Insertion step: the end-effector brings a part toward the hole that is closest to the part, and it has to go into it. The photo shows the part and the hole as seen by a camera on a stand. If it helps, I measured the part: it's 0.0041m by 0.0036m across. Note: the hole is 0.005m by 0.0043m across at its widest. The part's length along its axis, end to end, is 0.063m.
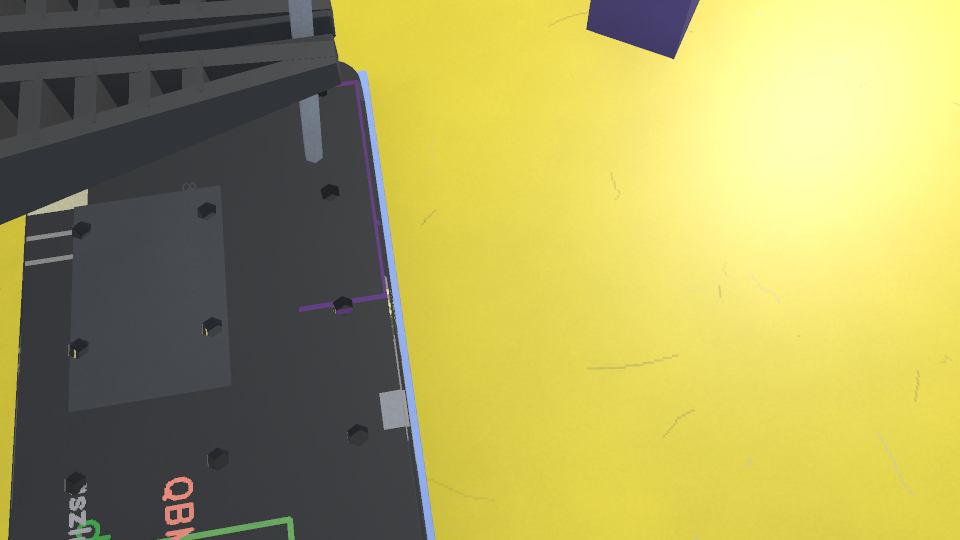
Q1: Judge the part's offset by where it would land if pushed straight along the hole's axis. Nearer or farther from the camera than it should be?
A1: nearer

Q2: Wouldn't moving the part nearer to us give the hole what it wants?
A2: No

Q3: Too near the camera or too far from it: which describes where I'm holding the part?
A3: Too near the camera.

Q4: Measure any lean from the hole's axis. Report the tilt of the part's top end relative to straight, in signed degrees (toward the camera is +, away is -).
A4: +6°

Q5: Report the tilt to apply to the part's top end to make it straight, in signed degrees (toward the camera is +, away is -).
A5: -6°

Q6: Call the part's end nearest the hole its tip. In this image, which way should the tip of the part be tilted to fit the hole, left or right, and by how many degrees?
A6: Right, 6 degrees

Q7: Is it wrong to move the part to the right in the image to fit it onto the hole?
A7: No
